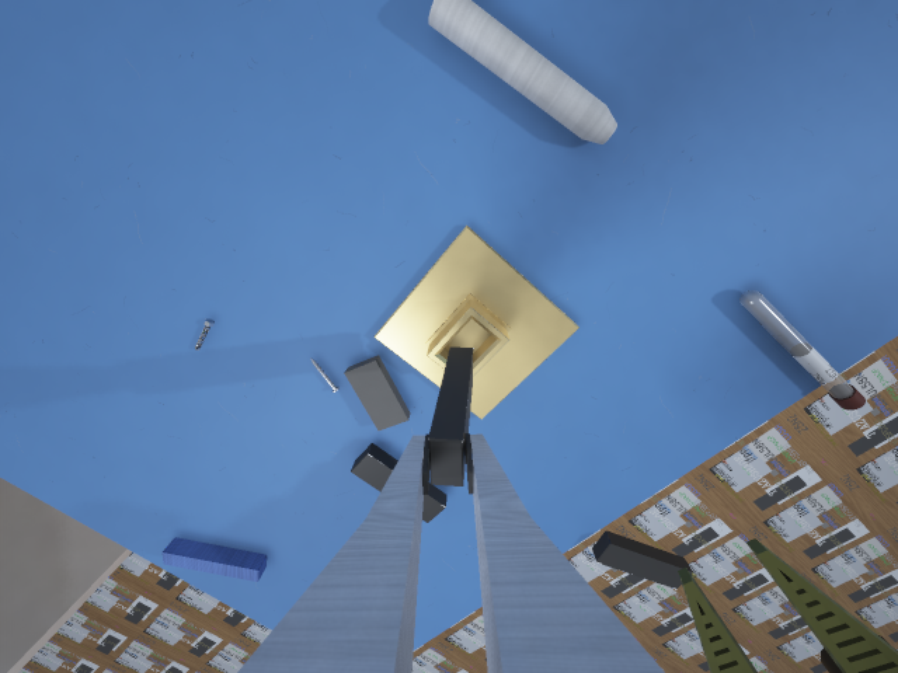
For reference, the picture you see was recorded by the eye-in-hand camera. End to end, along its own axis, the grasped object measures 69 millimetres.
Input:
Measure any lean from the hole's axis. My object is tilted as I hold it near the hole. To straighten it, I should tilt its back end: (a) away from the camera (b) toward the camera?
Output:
b
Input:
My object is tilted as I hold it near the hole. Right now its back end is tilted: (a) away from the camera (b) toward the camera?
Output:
a
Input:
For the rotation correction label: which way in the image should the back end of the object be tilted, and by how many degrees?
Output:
Right, 4°
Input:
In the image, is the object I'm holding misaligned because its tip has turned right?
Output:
Yes
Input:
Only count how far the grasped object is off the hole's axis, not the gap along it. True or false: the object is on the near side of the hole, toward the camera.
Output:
False
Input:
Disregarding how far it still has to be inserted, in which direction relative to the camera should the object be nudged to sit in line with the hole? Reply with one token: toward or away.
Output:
toward
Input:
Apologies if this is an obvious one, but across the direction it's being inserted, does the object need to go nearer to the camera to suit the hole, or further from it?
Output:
nearer
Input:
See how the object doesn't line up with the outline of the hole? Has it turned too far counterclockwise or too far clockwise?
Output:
counterclockwise
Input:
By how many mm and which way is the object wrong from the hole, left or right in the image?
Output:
3.0 mm left
